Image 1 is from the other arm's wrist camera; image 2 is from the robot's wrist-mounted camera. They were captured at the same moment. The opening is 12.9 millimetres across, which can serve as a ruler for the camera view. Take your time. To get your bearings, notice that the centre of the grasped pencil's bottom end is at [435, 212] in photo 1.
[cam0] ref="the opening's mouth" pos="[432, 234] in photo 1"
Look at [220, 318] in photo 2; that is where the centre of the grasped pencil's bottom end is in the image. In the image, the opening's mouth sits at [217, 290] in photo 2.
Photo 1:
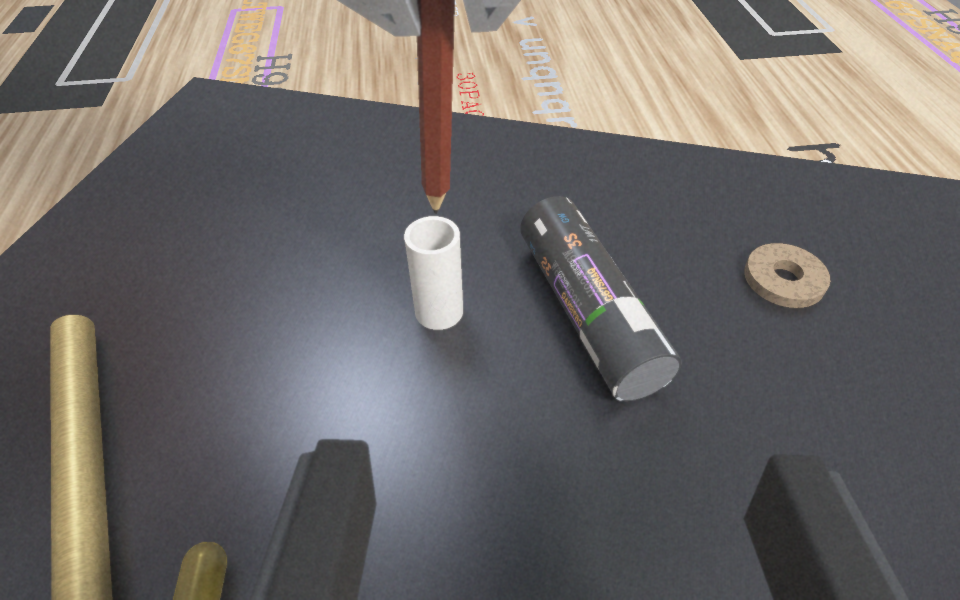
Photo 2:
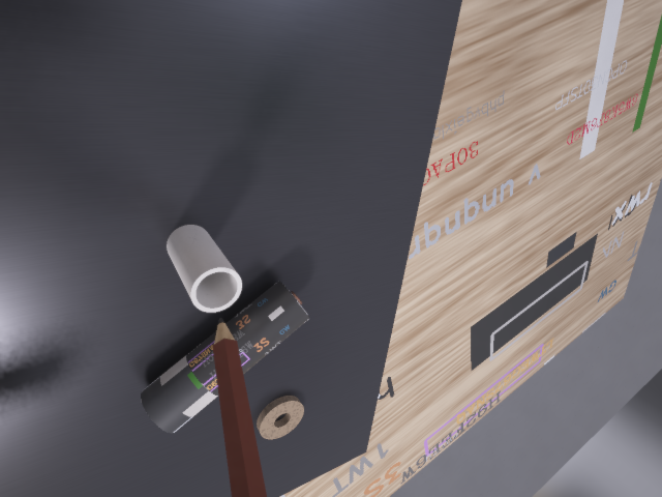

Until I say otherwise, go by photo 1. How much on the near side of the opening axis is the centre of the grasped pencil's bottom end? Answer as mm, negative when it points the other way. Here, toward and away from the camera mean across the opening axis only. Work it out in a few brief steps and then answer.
Photo 1: leading end at [435, 212], opening at [432, 234]
Photo 2: leading end at [220, 318], opening at [217, 290]
Let g be the gap along the axis, d the offset away from photo 1's camera, and s the offset to the right in photo 1
s ≈ 1.6 mm
In photo 1 it looks 5.8 mm out along the axis: 0.73 g + 0.68 d = 5.8
In photo 2 it looks -3.2 mm across the axis (right is positive): 1.0 d - 0.05 s = -3.2
Solving: g = 10.9 mm, d = -3.1 mm
Answer: +3.1

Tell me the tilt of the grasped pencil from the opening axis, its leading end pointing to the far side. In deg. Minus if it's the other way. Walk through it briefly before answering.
If it were straight, the grasped pencil would be seen about 49° from end-on
It's seen about 36° from end-on
Its rear end leans 49 - 36 = 13° to the near side, so its leading end points to the far side
Answer: +13

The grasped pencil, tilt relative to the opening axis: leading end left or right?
Left
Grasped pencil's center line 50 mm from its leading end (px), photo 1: [435, 61]
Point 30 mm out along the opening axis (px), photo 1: [423, 145]
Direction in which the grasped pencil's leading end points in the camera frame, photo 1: [-0.06, 0.47, 0.88]
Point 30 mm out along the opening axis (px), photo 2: [254, 350]
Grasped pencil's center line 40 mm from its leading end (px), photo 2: [241, 451]
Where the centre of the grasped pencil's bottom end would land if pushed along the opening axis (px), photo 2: [209, 299]
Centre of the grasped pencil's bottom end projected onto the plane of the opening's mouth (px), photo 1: [438, 241]
